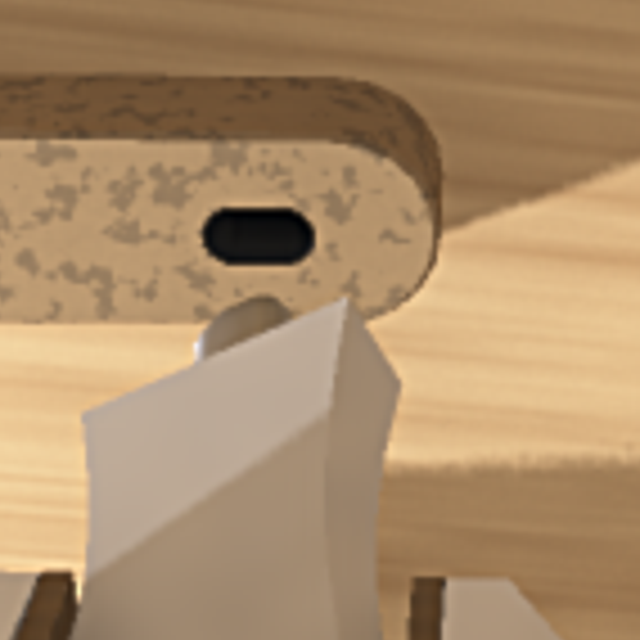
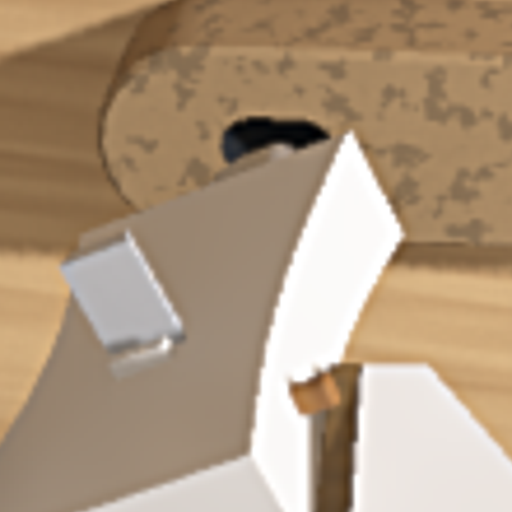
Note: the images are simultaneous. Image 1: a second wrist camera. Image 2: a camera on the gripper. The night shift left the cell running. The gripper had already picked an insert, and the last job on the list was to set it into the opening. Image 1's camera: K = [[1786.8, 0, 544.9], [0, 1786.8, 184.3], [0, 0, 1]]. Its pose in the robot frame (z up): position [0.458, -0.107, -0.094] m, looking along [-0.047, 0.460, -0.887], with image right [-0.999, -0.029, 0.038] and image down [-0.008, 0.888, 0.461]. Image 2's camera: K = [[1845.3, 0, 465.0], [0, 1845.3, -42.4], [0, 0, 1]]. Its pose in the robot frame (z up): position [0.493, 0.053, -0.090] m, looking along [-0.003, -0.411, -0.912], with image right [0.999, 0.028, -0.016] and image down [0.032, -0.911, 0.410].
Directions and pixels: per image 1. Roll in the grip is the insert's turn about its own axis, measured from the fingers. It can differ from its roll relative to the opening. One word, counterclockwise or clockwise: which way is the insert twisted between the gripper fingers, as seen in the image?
counterclockwise

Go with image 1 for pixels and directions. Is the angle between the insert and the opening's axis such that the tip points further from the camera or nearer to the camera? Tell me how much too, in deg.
Nearer, 3 degrees

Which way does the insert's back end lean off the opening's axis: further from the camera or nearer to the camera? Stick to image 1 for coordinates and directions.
Further

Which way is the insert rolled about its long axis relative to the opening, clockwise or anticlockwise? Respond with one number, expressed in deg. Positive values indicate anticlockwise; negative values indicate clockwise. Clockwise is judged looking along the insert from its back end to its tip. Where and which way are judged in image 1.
26

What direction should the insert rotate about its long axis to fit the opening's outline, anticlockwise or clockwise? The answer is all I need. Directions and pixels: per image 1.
Clockwise

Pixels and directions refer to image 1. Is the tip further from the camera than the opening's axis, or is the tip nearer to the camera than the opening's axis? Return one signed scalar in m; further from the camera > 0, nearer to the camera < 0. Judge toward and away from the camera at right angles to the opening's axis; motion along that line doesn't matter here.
0.003

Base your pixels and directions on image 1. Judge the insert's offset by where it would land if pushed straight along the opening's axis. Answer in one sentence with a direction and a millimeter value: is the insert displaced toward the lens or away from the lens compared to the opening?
It is displaced 3 mm away from the lens.

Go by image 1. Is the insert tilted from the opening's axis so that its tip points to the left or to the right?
Left

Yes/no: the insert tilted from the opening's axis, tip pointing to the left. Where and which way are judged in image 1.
Yes

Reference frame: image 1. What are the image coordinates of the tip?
(249, 316)

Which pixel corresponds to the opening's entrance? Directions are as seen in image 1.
(258, 236)

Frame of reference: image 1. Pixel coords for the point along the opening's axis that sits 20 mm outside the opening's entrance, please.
(232, 360)

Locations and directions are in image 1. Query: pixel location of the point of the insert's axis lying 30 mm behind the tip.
(230, 561)

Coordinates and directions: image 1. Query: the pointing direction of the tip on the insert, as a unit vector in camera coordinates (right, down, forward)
[-0.10, -0.51, 0.85]

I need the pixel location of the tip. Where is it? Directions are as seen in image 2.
(265, 167)

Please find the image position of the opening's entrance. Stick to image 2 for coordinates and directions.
(276, 147)

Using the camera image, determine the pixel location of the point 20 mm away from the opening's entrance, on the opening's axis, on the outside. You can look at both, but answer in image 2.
(248, 275)

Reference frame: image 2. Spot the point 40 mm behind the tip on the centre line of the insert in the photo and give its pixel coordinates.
(155, 456)

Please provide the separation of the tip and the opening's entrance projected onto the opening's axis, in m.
0.009 m

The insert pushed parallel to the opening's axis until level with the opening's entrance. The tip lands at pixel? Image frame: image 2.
(276, 118)

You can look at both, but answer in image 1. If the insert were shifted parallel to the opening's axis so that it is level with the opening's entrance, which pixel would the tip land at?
(259, 266)
